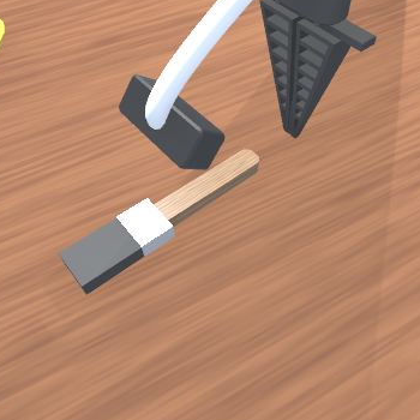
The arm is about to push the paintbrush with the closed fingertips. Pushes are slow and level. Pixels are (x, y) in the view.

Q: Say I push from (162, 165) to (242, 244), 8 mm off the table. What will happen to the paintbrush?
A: It slides, and turns clockwise by about 45° (seen from above).
